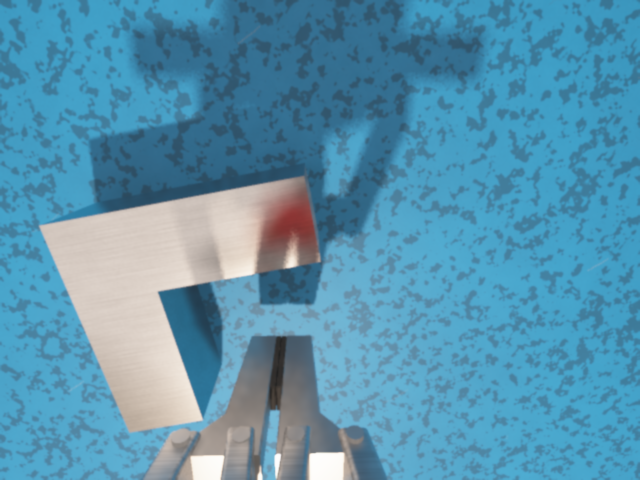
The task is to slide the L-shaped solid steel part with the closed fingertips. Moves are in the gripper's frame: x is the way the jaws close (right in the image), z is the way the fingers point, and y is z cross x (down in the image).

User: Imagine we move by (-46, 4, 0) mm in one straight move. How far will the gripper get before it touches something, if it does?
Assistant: About 19 mm

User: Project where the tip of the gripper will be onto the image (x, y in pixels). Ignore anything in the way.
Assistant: (162, 356)
